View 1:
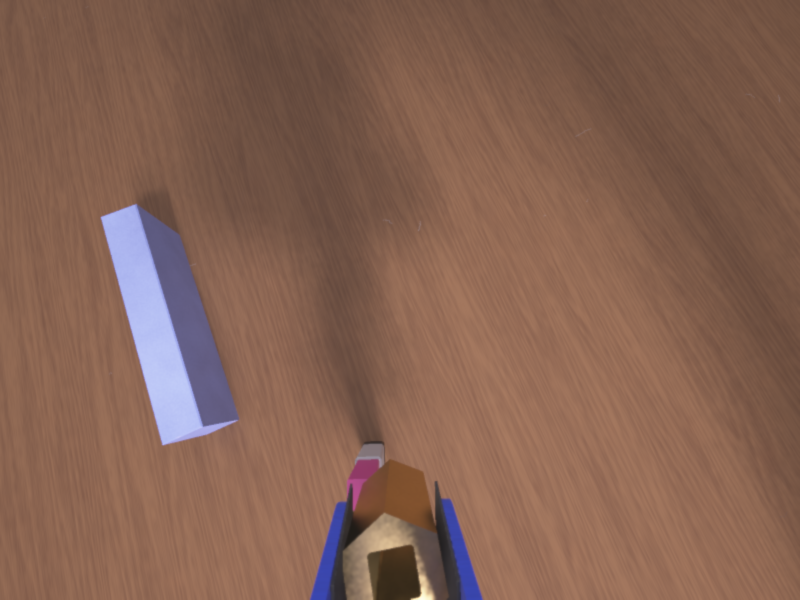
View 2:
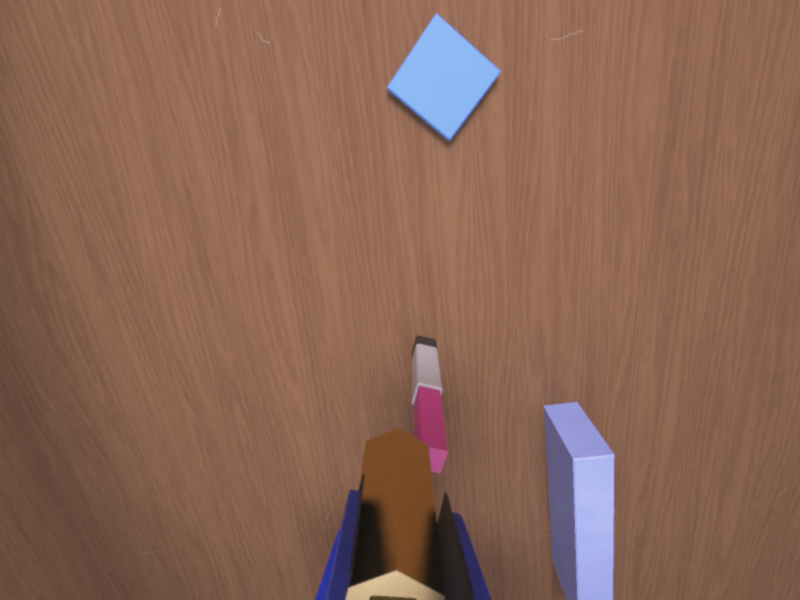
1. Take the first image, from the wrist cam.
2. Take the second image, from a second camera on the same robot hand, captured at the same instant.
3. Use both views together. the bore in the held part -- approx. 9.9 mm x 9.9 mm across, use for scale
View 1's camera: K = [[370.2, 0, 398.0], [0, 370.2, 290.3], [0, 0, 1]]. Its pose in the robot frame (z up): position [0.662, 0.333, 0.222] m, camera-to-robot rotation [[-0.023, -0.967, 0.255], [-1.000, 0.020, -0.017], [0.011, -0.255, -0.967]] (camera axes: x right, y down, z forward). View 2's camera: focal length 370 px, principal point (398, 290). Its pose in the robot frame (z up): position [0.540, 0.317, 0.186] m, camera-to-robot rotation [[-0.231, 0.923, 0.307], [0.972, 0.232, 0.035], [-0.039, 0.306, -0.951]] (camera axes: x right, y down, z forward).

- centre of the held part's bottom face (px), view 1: (396, 496)
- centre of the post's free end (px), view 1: (360, 494)
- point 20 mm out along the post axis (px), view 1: (354, 514)
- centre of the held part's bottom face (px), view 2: (395, 458)
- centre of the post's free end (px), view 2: (430, 459)
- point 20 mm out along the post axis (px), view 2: (433, 511)
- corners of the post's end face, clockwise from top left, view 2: (420, 445), (448, 451), (440, 473), (413, 467)
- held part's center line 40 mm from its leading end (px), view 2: (393, 583)
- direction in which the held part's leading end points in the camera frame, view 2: [0.01, -0.25, 0.97]
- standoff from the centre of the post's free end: 3.0 mm
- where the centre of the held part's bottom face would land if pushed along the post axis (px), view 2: (396, 451)
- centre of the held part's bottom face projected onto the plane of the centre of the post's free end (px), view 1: (396, 493)
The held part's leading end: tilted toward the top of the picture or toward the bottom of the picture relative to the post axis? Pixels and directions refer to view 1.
up
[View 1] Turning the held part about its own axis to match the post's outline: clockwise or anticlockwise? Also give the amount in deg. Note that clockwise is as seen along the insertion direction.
clockwise, 9.1°
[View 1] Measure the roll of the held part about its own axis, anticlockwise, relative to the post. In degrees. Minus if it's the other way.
9.1
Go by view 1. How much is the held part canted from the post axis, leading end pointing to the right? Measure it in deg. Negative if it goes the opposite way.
0.9
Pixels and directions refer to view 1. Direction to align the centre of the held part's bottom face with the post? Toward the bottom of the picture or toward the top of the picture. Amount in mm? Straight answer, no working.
down, 0.2 mm
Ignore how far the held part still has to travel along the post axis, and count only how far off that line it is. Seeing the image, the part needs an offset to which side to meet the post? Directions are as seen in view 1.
The left
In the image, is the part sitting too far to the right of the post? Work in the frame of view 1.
Yes
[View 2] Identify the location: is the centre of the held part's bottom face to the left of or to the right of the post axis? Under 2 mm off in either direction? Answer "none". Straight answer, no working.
left
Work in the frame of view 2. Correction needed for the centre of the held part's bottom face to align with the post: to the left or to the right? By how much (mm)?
right, 11.5 mm
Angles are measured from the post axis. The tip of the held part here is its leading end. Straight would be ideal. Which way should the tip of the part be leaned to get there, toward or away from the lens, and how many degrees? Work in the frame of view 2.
Toward the lens, 3.0°
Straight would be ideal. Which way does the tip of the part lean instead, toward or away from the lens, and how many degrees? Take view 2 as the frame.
Away from the lens, 3.0°
